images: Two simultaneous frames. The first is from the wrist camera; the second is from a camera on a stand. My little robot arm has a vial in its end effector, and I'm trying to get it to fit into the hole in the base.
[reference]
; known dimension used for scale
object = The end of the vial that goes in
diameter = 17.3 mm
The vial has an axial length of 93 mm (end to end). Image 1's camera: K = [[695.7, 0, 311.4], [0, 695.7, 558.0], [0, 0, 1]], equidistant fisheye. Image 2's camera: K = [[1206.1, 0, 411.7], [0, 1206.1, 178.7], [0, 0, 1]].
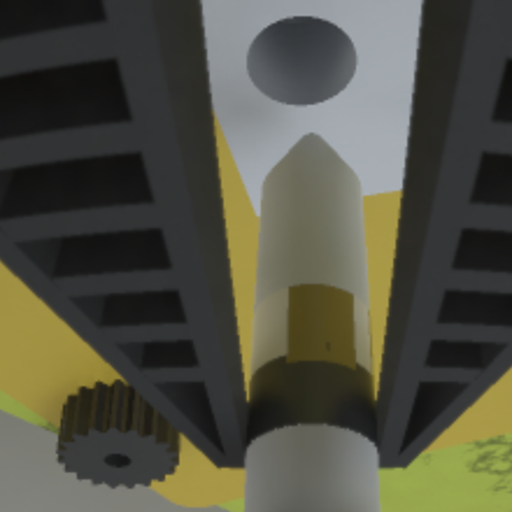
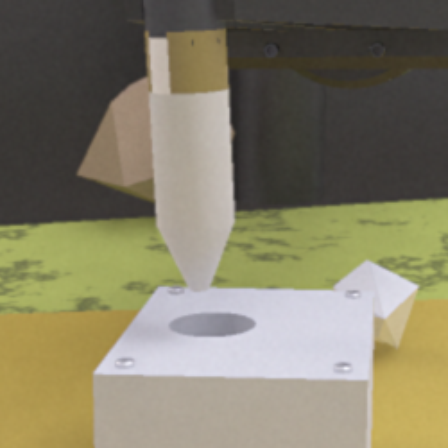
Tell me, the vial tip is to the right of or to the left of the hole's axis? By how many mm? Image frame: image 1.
right, 0.6 mm
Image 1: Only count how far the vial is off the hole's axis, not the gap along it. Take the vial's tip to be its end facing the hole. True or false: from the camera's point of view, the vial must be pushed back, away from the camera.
False
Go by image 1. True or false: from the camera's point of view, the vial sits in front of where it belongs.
False
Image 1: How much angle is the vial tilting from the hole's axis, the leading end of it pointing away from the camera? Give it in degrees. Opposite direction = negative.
-1
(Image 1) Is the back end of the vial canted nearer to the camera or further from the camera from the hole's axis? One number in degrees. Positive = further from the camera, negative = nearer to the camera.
1
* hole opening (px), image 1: (301, 62)
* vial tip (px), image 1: (311, 141)
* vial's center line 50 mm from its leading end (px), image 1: (311, 344)
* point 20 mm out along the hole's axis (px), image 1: (306, 115)
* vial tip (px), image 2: (199, 289)
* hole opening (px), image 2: (212, 324)
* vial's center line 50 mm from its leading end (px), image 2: (187, 71)
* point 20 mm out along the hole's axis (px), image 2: (212, 243)
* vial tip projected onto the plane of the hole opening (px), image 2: (199, 338)
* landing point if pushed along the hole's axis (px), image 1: (309, 110)
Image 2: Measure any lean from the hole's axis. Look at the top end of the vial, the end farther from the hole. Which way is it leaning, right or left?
Left
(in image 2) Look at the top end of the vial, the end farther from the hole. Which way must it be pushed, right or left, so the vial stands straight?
Right
